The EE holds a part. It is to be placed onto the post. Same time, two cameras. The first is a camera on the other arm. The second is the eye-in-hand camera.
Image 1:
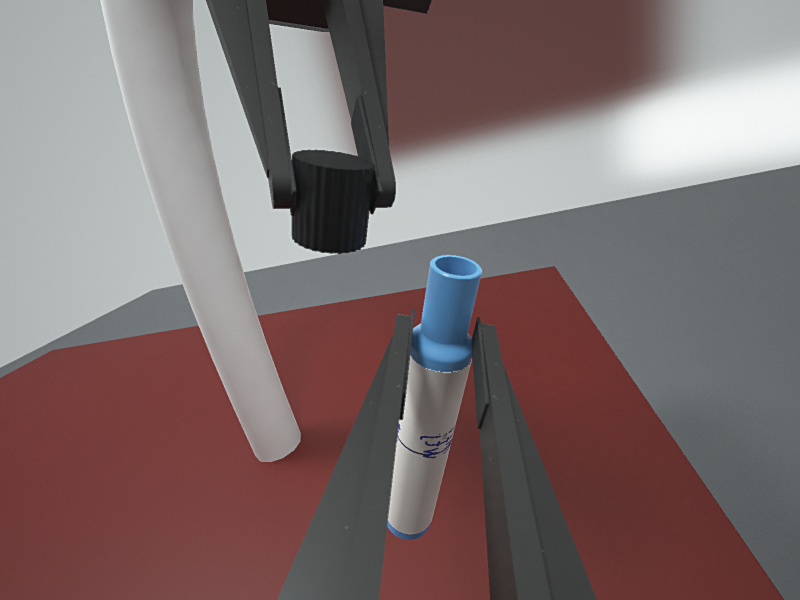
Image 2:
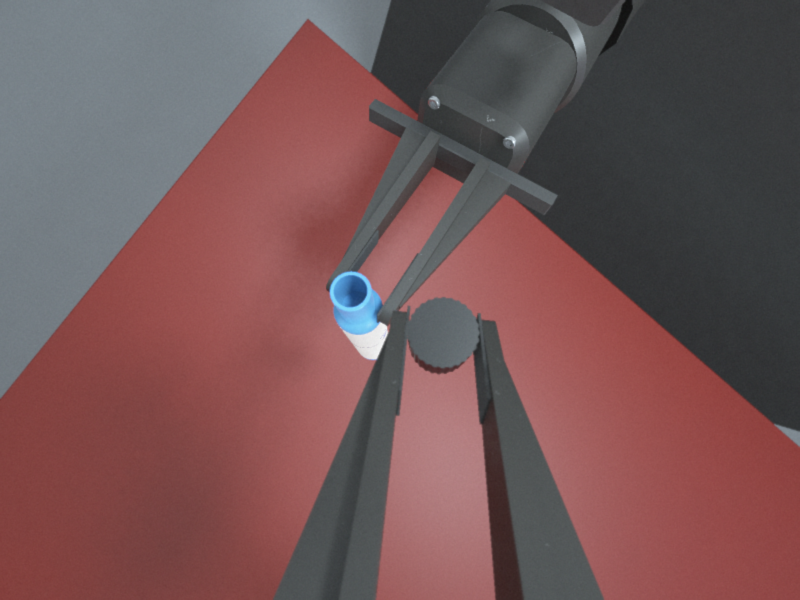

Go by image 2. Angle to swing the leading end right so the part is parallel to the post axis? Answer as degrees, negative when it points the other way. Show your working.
Leading end at (439, 343)
10 mm back along its center line: (441, 337)
If it were straight, that would be at (442, 338)
The difference has a component of 1.8 px left
At about 3.62 px/mm, that's 1.8 / 3.62 = 0.5 mm
Its back end leans asin(0.5 / 10) = 3° that way, so its leading end points right
Answer: -3
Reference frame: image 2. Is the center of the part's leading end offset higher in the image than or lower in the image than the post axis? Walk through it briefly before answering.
Leading end at (439, 343), post at (350, 291)
Gap along the axis ≈ 2.6 mm
Pushed straight on, it lands at (438, 344)
Its miss has a component of 53.4 px down in the image
Scale that way ≈ 3.14 px/mm
Offset = 53.4 / 3.14 = 17.0 mm
Answer: lower
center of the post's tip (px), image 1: (456, 265)
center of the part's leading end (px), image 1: (329, 238)
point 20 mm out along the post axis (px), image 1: (471, 186)
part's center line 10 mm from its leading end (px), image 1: (331, 199)
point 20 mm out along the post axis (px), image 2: (341, 269)
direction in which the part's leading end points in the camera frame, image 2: [0.03, 0.26, 0.96]
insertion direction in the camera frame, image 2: [-0.02, 0.26, 0.97]
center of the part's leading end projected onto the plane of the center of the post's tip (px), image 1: (329, 248)
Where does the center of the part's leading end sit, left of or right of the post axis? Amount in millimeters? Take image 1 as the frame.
left, 32.3 mm
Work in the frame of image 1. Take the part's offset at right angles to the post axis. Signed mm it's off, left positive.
32.3 mm
